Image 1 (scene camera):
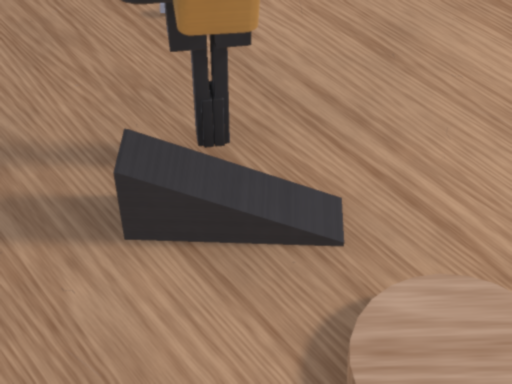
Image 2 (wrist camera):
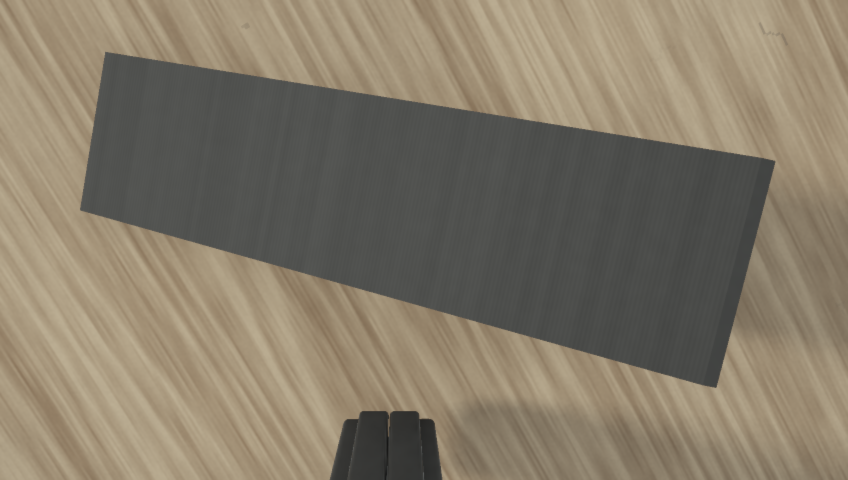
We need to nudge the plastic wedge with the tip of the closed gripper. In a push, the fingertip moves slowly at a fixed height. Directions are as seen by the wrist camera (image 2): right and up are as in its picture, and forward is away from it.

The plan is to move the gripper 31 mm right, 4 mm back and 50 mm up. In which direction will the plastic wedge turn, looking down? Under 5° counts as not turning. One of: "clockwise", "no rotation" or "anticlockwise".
anticlockwise

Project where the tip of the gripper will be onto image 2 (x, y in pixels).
(549, 195)

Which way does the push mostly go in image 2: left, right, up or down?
up

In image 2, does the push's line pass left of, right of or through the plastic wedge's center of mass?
Right of it
